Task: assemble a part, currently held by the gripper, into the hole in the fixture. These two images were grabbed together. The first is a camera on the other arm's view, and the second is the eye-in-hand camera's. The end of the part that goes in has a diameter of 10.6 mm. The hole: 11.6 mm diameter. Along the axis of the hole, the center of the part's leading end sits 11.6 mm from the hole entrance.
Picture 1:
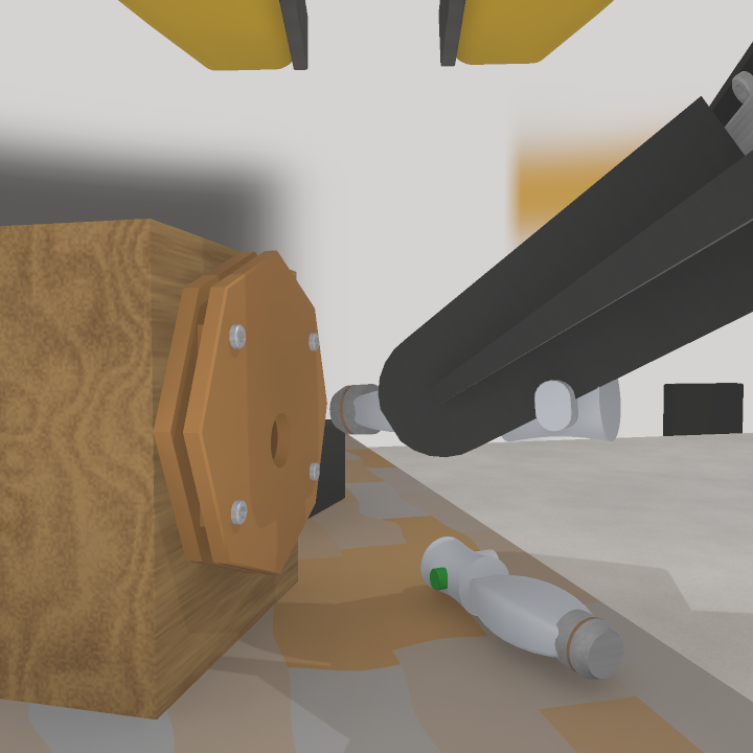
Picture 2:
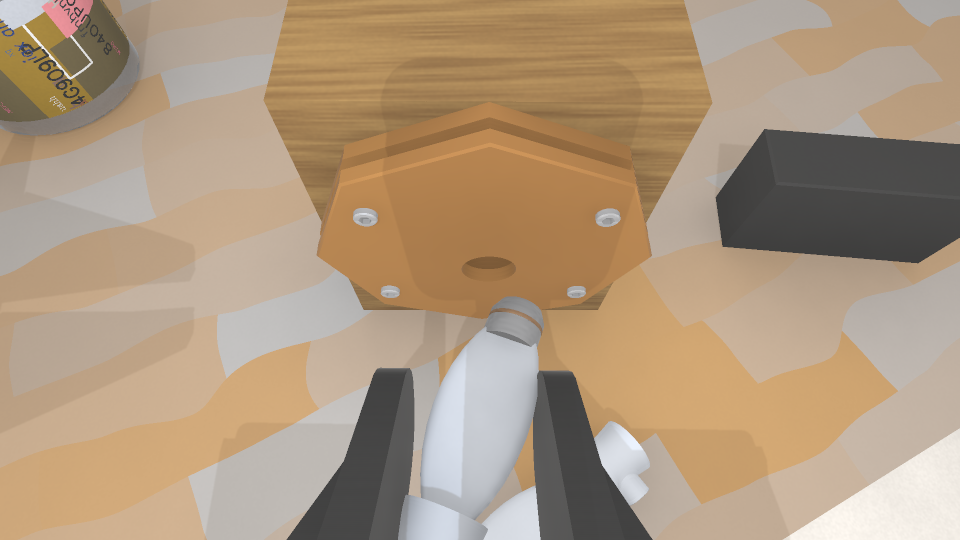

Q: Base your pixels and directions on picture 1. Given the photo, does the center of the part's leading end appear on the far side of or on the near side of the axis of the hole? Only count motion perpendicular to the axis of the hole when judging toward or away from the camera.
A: far side
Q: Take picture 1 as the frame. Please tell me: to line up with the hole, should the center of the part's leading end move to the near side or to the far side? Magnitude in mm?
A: 5 mm to the near side
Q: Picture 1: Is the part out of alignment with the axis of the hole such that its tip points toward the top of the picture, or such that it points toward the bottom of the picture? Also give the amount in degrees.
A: 2.1 deg down
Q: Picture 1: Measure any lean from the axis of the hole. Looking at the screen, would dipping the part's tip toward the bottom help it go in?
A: No
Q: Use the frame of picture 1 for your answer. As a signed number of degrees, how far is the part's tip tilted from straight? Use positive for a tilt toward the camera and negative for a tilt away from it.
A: -20.9°
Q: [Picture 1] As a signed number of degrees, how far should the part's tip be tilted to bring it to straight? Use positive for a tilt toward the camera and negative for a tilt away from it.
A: +20.9°
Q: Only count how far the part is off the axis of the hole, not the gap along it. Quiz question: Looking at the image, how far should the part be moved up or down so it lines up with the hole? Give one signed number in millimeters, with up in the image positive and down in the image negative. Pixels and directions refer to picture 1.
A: -7 mm
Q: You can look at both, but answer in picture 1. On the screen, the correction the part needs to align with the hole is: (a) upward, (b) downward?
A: (b) downward
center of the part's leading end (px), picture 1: (341, 410)
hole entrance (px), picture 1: (281, 440)
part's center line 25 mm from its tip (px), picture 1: (444, 406)
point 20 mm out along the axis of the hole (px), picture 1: (373, 443)
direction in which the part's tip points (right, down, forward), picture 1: [-0.83, 0.05, 0.55]
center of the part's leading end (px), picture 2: (521, 308)
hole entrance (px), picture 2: (488, 269)
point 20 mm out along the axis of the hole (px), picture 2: (490, 360)
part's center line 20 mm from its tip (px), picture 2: (485, 404)
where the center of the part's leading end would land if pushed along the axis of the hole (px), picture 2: (518, 255)
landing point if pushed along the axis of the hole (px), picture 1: (290, 409)
